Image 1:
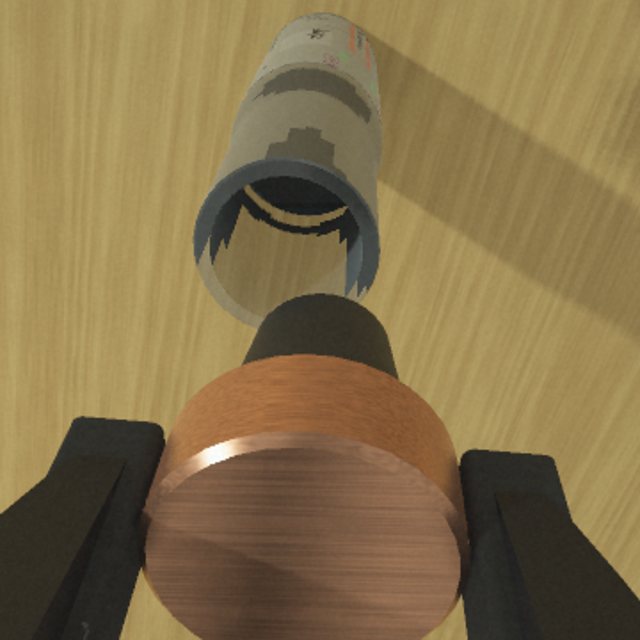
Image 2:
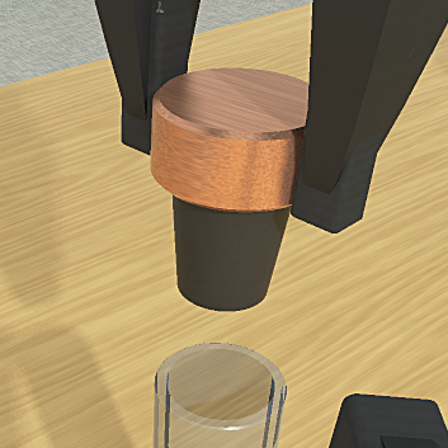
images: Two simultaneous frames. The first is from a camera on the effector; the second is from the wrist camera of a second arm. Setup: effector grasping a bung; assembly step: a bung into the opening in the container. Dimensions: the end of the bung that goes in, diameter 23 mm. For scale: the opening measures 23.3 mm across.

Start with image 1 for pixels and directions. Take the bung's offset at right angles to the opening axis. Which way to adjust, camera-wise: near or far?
Near.
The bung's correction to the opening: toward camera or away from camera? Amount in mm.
Toward camera, 6 mm.
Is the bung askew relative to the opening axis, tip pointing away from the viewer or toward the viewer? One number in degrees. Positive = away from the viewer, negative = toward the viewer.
-1
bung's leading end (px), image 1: [321, 355]
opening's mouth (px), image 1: [285, 252]
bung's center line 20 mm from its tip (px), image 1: [313, 444]
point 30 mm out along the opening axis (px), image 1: [266, 350]
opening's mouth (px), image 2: [220, 382]
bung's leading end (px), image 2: [222, 285]
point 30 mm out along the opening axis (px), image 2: [231, 265]
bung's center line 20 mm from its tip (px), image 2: [231, 199]
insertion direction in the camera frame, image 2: [0.01, 0.77, 0.64]
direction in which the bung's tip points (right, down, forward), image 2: [-0.01, 0.77, 0.63]
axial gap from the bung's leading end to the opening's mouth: 19 mm
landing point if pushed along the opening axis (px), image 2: [216, 355]
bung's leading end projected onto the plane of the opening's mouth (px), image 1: [326, 295]
